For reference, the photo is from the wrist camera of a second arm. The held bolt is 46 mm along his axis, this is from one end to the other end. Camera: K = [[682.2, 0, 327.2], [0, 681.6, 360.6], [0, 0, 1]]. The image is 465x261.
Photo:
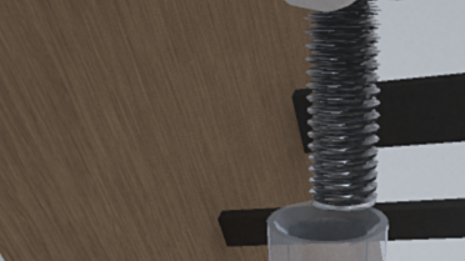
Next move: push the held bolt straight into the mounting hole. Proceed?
No. Tilt the held bolt's tail end 2° towards the camera, pivoting on its leading end. Move the held bolt 3 mm left and 8 mm towards the camera. Then push it straight in.
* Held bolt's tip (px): [343, 201]
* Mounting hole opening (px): [327, 220]
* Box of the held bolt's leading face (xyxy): [311, 192, 376, 212]
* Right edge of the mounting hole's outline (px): [368, 220]
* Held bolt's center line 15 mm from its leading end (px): [343, 111]
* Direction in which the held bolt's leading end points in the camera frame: [0.02, 0.86, 0.51]
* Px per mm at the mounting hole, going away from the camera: 2.2
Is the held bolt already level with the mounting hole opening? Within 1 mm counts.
Yes
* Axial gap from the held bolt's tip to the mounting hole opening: 0 mm
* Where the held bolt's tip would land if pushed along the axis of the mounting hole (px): [343, 203]
